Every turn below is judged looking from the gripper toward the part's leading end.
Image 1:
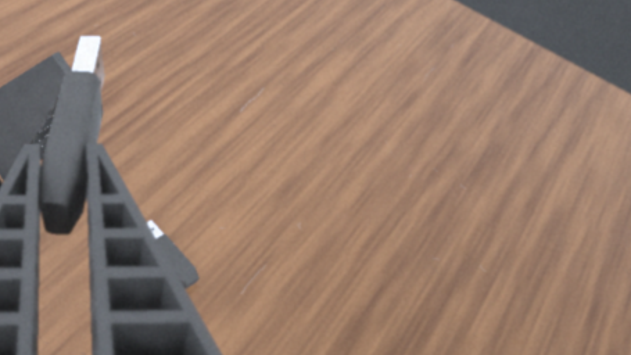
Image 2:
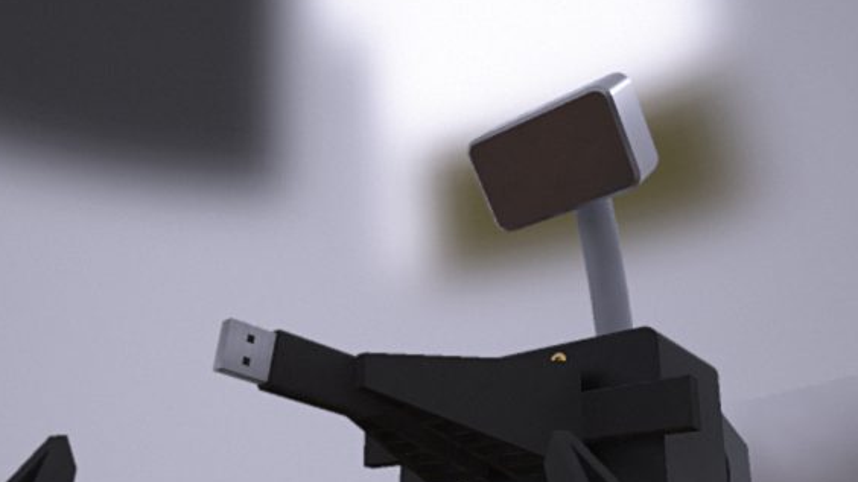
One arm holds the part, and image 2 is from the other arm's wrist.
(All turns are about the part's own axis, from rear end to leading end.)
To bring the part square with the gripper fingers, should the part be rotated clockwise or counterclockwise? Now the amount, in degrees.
6.7° clockwise
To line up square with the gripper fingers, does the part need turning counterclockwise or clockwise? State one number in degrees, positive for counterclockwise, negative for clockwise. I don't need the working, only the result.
-6.7
